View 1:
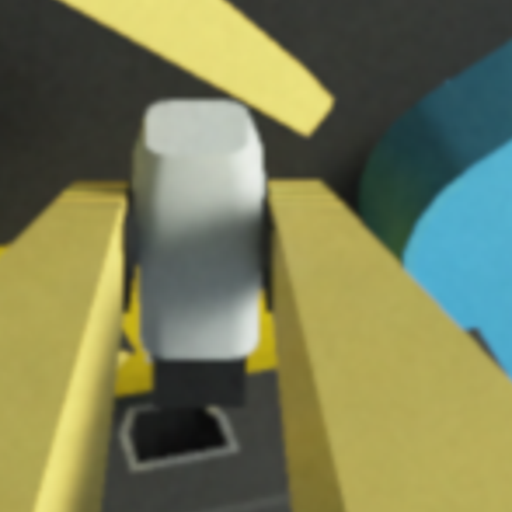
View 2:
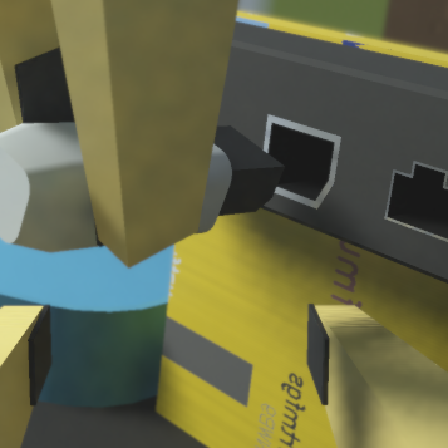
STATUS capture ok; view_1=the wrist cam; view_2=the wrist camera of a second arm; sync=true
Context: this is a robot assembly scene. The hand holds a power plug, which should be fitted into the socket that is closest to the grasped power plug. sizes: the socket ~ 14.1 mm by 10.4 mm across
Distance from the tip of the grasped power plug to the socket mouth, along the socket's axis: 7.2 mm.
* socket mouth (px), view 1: (175, 431)
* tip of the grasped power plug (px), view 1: (199, 384)
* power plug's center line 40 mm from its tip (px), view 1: (197, 175)
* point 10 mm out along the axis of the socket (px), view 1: (175, 384)
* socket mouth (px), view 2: (298, 162)
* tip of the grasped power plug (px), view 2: (248, 171)
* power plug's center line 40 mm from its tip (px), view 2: (46, 186)
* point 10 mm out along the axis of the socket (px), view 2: (254, 167)
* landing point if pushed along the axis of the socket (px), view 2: (278, 168)
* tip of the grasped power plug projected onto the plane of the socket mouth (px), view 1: (198, 416)
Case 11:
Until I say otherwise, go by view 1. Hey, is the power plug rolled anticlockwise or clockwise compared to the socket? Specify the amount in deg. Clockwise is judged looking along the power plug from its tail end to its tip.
clockwise, 15°
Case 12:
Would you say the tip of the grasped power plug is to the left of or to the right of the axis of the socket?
right
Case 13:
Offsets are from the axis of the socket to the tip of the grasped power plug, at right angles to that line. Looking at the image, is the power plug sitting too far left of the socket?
No
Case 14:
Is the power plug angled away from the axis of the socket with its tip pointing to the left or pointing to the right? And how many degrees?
right, 1°
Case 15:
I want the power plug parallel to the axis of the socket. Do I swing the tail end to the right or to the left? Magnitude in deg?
right, 1°
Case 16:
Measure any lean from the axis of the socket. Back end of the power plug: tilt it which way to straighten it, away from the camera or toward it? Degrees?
Away from the camera, 3°
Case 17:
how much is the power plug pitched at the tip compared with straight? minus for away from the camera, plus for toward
-3°
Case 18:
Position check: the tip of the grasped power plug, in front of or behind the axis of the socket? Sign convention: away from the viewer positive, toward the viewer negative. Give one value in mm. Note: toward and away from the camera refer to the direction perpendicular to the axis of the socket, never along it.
3
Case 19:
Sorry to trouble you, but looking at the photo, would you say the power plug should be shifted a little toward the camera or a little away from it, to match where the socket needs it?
toward
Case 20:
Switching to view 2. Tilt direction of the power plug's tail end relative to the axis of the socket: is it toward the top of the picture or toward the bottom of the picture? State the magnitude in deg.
up, 1°
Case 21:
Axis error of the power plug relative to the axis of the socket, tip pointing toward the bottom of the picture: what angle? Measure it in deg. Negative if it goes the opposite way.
1
